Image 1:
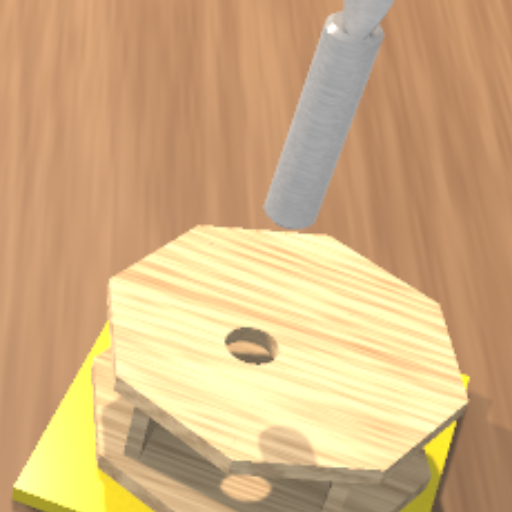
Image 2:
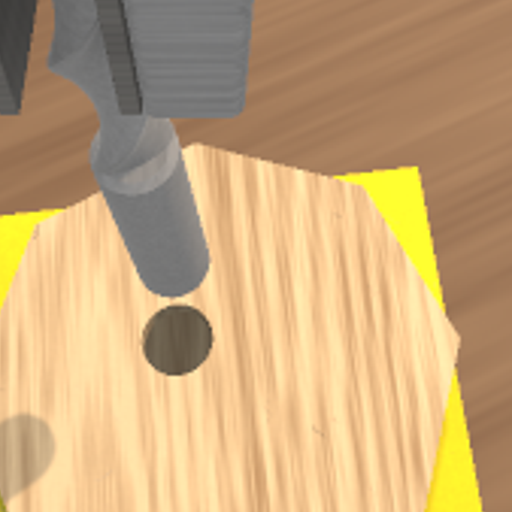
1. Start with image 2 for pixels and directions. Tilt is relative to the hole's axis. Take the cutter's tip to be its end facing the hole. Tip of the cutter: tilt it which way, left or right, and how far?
2° to the left
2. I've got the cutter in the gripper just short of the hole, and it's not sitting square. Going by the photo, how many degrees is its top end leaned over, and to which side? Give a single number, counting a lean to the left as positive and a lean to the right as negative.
2°
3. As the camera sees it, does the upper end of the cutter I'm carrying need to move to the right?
Yes
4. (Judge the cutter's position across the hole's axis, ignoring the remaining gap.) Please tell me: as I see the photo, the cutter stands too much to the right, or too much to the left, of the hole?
Too much to the right
